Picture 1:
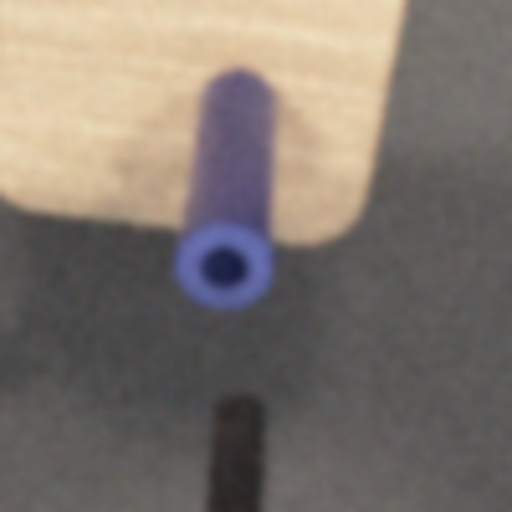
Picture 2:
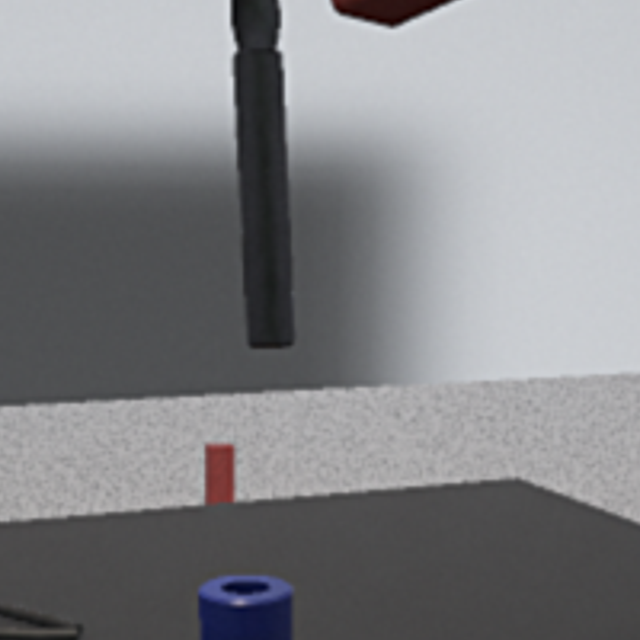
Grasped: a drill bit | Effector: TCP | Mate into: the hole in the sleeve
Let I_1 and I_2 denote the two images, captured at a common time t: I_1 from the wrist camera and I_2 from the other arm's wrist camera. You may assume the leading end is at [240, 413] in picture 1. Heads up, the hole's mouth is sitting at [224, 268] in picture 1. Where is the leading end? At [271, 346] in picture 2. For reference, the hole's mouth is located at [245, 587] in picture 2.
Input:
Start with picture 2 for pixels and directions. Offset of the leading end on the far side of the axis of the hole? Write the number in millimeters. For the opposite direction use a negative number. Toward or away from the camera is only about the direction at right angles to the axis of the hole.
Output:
+2.7
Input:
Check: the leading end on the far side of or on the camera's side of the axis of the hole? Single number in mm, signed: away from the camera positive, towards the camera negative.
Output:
+2.7
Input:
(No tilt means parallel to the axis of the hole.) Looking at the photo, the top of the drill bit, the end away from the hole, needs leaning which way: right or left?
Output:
right
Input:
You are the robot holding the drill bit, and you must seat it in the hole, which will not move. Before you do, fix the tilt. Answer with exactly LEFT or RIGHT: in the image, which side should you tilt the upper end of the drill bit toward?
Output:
RIGHT
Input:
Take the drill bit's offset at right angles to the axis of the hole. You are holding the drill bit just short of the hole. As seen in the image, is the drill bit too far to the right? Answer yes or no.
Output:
Yes
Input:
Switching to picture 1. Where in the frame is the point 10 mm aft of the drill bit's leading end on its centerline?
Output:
[237, 458]
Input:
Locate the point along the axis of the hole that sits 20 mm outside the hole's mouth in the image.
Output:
[217, 345]
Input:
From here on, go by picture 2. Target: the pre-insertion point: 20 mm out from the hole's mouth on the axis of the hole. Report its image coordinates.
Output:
[244, 429]
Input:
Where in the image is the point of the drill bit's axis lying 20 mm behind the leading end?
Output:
[263, 179]
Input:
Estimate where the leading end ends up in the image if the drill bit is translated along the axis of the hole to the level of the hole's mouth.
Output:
[272, 581]
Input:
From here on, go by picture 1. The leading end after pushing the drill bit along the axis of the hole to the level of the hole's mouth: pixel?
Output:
[247, 291]
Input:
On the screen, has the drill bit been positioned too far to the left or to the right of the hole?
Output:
It has been positioned too far to the right.
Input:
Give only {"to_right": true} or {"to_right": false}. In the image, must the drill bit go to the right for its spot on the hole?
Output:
{"to_right": false}
